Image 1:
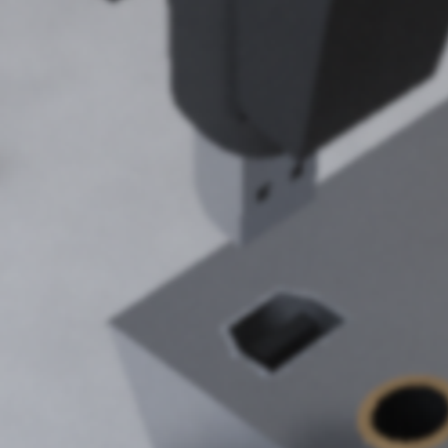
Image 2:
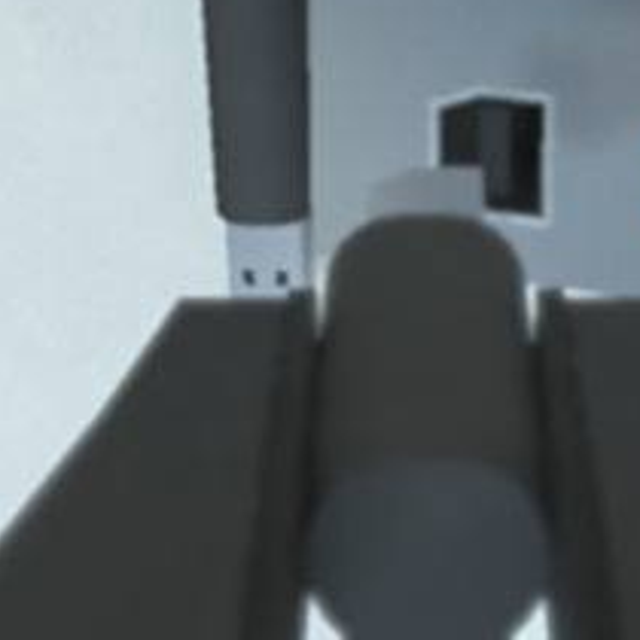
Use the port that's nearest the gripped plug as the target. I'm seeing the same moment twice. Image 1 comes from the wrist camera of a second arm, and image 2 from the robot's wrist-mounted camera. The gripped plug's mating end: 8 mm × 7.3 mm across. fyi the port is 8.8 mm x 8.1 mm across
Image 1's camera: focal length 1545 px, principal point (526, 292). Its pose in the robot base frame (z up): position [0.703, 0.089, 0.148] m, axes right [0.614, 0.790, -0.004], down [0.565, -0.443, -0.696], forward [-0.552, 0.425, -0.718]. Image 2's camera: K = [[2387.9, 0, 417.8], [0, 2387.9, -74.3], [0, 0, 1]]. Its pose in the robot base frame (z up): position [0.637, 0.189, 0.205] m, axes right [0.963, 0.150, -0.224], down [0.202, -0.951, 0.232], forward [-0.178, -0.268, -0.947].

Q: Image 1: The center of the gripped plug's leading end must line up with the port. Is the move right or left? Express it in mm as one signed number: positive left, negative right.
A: 0

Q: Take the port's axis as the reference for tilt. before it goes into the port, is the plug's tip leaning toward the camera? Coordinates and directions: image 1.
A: no

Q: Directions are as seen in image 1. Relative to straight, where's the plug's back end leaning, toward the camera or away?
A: It's leaning toward the camera.

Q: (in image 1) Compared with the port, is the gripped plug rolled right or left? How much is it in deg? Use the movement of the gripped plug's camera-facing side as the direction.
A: 0 degrees
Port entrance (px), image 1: (281, 328)
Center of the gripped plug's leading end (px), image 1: (249, 198)
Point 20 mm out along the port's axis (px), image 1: (232, 144)
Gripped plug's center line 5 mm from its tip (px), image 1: (250, 159)
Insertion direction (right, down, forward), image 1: [0.09, 0.75, 0.65]
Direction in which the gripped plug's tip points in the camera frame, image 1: [-0.16, 0.57, 0.80]
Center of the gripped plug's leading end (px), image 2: (424, 224)
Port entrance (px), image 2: (490, 154)
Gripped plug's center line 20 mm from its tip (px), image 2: (425, 347)
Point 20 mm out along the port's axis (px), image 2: (391, 252)
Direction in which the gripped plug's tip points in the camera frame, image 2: [0.00, -0.23, 0.97]
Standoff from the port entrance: 15 mm
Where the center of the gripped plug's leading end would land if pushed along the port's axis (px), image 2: (494, 154)
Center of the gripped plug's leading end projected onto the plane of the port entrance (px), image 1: (283, 329)
